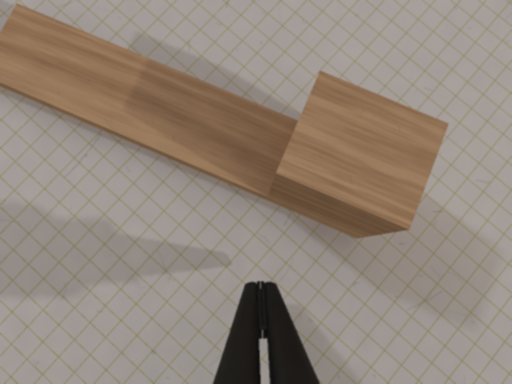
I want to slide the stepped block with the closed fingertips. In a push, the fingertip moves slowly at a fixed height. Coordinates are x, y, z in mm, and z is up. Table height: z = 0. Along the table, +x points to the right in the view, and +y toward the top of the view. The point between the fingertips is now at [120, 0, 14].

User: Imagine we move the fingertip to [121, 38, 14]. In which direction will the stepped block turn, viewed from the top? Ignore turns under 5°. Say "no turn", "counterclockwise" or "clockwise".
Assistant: no turn
